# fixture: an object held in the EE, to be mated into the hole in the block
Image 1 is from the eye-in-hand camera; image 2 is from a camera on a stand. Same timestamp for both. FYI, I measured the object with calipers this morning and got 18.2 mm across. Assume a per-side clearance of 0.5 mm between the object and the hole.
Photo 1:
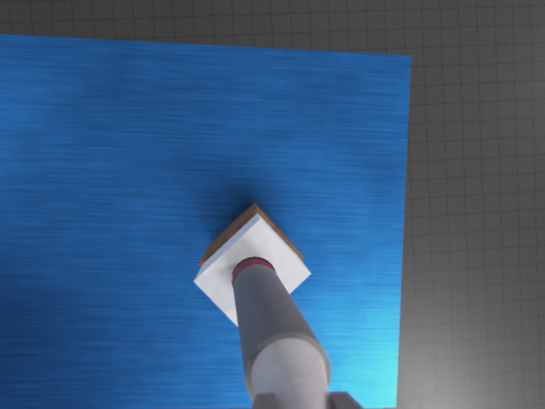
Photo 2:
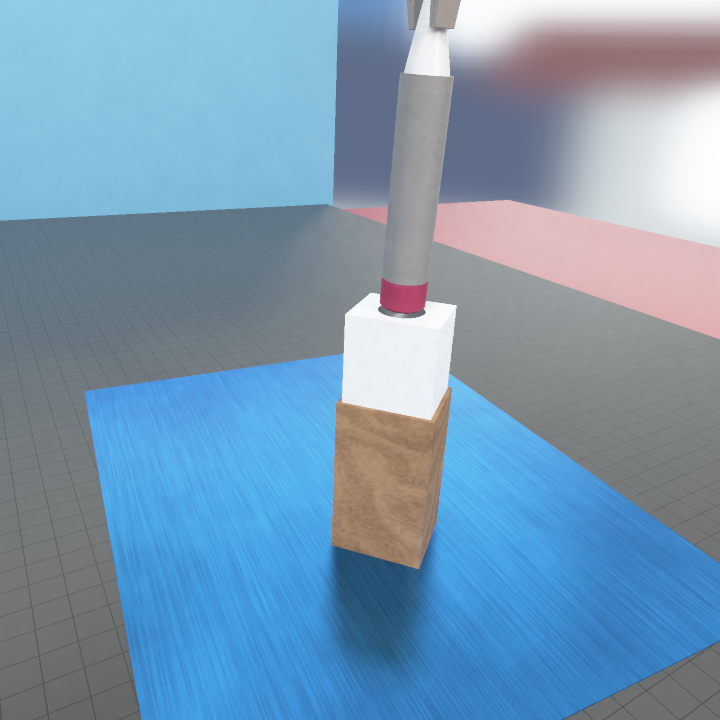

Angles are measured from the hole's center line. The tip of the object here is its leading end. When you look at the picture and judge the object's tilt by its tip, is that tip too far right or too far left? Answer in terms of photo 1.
The tip is too far left.

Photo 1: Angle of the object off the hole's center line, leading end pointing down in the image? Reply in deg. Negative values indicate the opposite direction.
0

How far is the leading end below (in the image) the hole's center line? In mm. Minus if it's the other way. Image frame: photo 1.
0.0
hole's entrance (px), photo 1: (254,279)
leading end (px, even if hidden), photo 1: (254,280)
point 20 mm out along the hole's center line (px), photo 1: (255,291)
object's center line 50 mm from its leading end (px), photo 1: (269,321)
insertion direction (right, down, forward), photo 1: [-0.06, -0.04, 1.00]
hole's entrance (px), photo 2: (401,310)
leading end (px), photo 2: (402,305)
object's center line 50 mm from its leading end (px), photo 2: (415,177)
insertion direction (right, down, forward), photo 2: [-0.05, 0.92, 0.39]
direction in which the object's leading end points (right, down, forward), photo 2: [-0.07, 0.89, 0.45]
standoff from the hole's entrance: 1.9 mm
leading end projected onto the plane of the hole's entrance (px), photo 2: (401,310)
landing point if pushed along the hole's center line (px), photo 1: (254,279)

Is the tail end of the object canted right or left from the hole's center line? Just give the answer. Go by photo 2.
right

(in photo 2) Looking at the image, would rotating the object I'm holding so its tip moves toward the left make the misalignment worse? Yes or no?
Yes

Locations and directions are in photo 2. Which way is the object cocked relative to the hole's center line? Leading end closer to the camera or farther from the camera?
farther

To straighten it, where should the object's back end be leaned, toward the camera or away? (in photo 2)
It should be leaned away from the camera.
